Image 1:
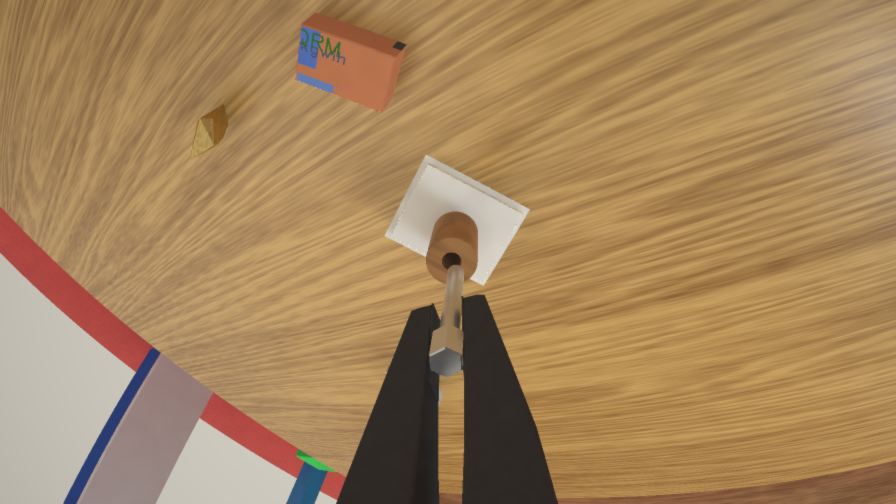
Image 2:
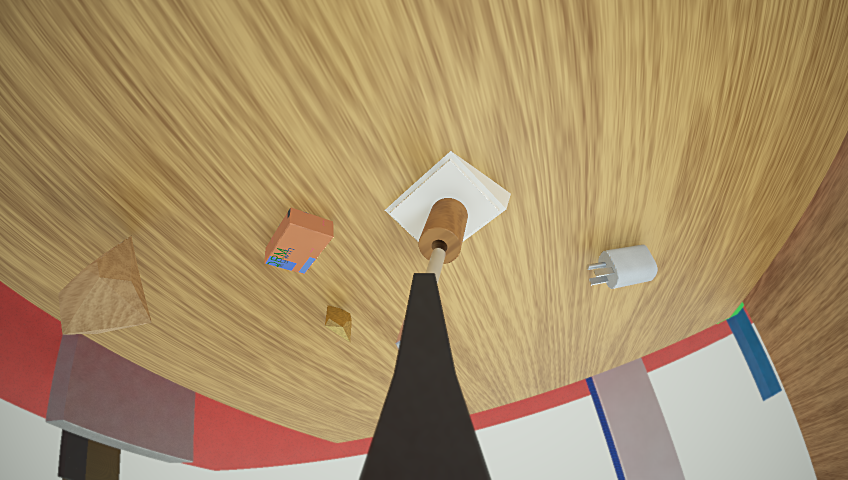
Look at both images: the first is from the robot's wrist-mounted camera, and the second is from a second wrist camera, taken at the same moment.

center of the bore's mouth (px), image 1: x=451, y=261
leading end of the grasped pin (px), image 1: x=456, y=272
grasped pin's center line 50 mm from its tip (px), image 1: x=448, y=337
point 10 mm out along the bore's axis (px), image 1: x=450, y=271
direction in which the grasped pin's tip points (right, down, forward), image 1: [0.05, -0.35, 0.93]
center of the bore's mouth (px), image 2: x=439, y=246
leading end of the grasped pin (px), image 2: x=438, y=253
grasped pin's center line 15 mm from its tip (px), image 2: x=433, y=271
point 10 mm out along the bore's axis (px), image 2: x=436, y=257
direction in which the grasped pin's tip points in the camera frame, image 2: [0.19, -0.51, 0.84]
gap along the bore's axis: 10 mm
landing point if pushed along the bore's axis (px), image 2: x=441, y=243
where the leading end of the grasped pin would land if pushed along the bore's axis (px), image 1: x=457, y=263

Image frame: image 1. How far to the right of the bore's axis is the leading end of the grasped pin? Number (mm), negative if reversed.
2
